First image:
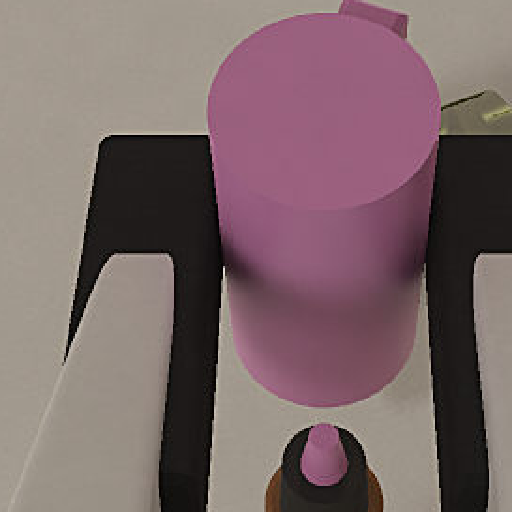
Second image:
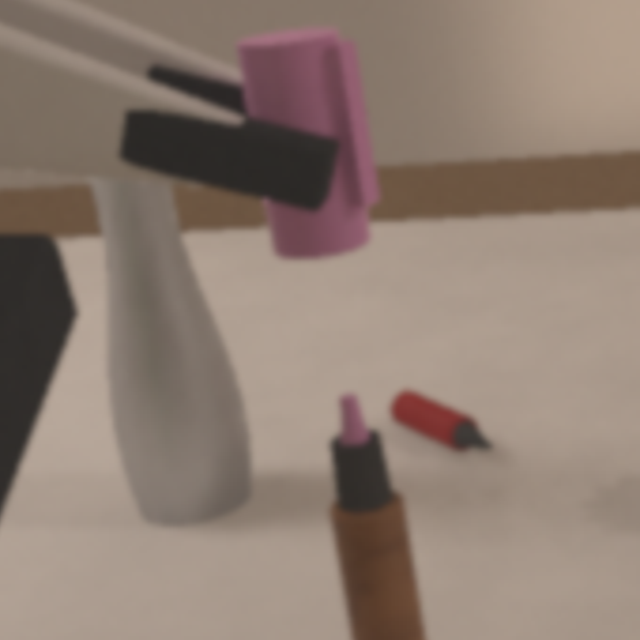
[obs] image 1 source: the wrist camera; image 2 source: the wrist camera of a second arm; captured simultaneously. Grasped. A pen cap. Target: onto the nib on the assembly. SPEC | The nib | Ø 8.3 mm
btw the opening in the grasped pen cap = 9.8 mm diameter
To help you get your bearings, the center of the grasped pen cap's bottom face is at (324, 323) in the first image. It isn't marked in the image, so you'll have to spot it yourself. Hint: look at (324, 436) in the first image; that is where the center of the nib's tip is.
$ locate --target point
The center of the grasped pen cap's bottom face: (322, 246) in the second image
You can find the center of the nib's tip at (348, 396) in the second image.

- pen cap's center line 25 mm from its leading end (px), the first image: (324, 143)
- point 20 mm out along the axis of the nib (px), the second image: (325, 262)
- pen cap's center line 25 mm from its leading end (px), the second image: (292, 66)
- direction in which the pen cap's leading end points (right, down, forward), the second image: [0.11, 0.95, 0.31]
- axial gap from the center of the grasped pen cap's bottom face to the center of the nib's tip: 22.2 mm
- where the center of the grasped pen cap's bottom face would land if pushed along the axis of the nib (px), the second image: (348, 396)
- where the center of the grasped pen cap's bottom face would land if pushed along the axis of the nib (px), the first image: (324, 436)
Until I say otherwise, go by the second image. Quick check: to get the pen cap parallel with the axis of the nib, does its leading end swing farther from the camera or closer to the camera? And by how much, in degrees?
0°
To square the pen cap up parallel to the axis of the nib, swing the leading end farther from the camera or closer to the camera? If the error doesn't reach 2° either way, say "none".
none
